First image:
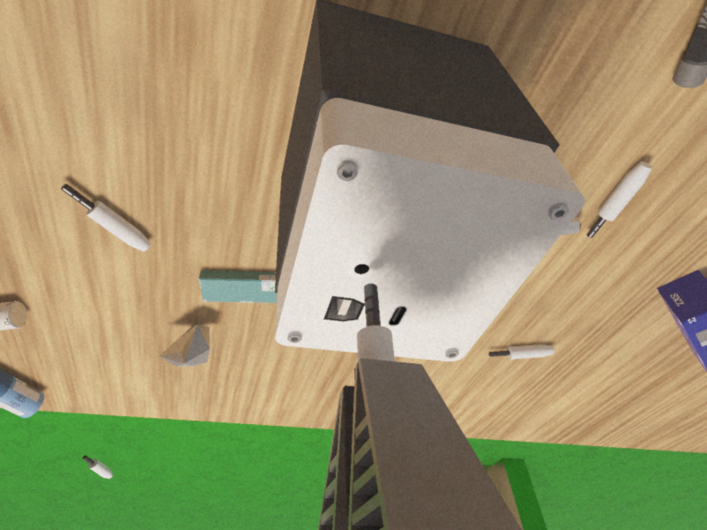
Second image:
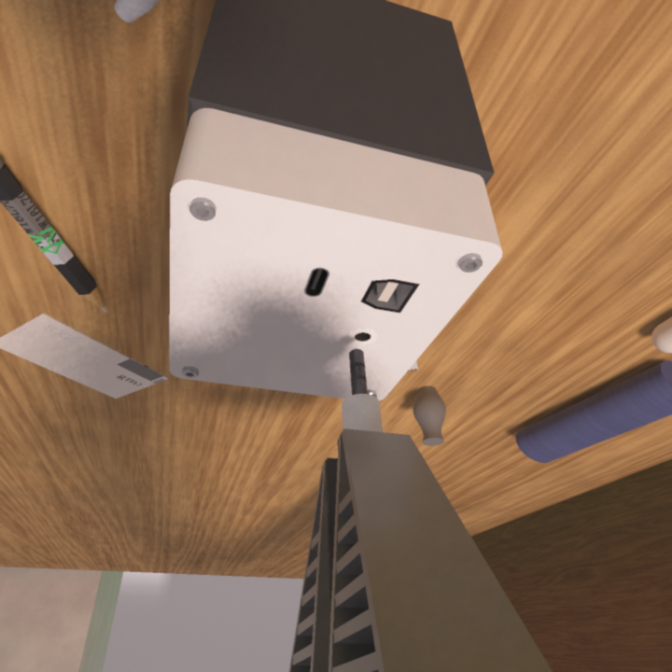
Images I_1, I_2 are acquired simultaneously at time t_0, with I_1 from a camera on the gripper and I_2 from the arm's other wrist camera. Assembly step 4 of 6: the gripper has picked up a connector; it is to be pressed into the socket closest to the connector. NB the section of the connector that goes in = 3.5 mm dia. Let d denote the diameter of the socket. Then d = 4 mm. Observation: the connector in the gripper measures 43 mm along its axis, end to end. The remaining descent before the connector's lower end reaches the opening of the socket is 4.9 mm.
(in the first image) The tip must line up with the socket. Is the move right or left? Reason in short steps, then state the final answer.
Tip at (370, 285), socket at (361, 269)
Gap along the axis ≈ 4.9 mm
Pushed straight in, it lands at (368, 271)
Its miss has a component of 6.4 px right
Scale that way ≈ 3.92 px/mm
Offset = 6.4 / 3.92 = 1.6 mm
Final answer: left
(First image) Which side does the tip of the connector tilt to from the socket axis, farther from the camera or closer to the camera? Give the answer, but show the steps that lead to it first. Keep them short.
Tip at (370, 285)
10 mm back along its center line: (373, 319)
If it were straight, that would be at (374, 317)
The difference has a component of 2.2 px farther from the camera
At about 2.59 px/mm, that's 2.2 / 2.59 = 0.8 mm
Its back end leans asin(0.8 / 10) = 5° that way, so its tip points closer to the camera
Final answer: closer
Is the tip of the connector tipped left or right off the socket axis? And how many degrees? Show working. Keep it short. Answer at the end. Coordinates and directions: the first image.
Tip at (370, 285)
10 mm back along its center line: (373, 319)
If it were straight, that would be at (374, 317)
The difference has a component of 1.8 px left
At about 4.27 px/mm, that's 1.8 / 4.27 = 0.4 mm
Its back end leans asin(0.4 / 10) = 2° that way, so its tip points right
Final answer: 2° right
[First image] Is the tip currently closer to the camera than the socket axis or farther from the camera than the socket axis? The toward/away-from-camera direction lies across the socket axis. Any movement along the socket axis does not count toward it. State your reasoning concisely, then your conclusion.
The first image: tip at (370, 285), socket at (361, 269)
The second image: tip at (356, 351), socket at (362, 336)
Let g be the gap along the axis, d the offset away from the first image's camera, and s the offset to the right in the first image
s ≈ 1.6 mm
In the first image it looks 4.4 mm out along the axis: 0.73 g + 0.69 d - 0.01 s = 4.4
In the second image it looks 3.4 mm out along the axis: 0.84 g - 0.55 d + 0.02 s = 3.4
Solving: g = 4.8 mm, d = 1.3 mm
Final answer: farther
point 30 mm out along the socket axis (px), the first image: (374, 372)
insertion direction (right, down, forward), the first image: [-0.07, -0.72, 0.69]
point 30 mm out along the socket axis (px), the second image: (367, 458)
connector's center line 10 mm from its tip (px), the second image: (359, 388)
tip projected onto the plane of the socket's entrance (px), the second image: (355, 334)
